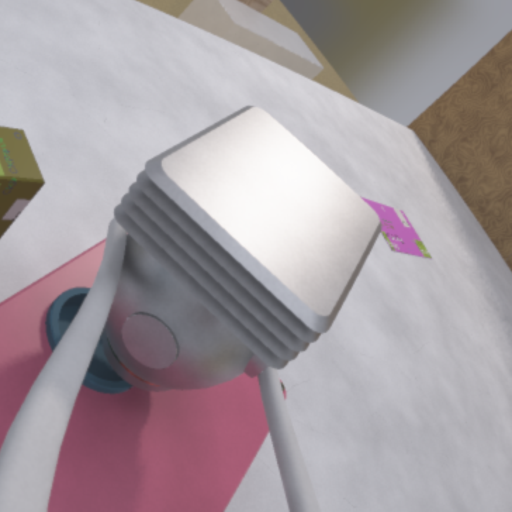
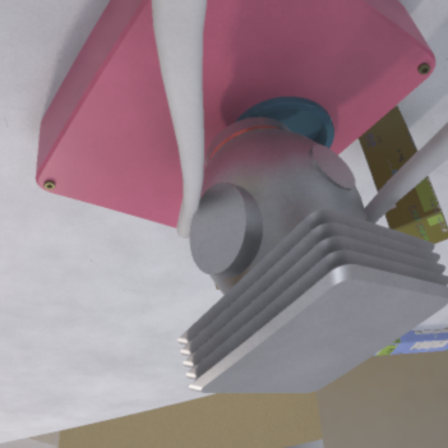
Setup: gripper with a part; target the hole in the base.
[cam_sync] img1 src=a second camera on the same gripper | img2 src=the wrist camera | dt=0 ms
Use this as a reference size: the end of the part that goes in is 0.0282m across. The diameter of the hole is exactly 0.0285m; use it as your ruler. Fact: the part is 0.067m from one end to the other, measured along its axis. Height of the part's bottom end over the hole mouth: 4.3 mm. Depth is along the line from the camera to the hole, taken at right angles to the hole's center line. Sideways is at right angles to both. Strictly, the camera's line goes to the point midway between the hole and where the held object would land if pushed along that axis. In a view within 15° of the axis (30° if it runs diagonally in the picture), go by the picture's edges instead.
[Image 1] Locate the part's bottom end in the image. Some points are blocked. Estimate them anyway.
(144, 350)
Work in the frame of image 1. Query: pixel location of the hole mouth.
(101, 336)
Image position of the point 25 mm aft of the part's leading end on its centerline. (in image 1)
(189, 301)
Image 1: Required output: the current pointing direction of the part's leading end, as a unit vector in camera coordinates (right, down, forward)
[-0.50, 0.68, 0.54]
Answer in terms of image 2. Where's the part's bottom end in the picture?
(248, 150)
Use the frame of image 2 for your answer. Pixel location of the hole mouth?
(283, 142)
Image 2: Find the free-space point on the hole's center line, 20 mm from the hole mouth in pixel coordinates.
(296, 191)
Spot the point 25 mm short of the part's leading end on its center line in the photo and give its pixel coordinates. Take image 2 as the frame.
(275, 213)
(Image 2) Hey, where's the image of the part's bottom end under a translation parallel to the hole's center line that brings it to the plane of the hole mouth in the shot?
(246, 140)
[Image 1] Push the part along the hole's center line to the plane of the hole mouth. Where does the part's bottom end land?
(135, 356)
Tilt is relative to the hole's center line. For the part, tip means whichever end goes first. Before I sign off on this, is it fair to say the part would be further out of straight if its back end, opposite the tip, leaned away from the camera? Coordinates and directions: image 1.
No
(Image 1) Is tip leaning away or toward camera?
away
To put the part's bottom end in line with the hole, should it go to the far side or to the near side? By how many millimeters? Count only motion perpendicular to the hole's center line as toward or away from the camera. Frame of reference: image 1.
near side, 6 mm
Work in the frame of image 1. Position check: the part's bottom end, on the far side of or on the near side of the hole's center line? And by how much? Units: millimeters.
far side, 6 mm
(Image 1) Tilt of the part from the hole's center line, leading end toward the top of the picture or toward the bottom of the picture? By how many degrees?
down, 6°
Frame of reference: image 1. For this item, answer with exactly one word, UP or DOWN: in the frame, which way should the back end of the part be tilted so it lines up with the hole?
DOWN
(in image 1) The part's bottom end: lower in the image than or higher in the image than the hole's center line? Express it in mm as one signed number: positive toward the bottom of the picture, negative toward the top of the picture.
11
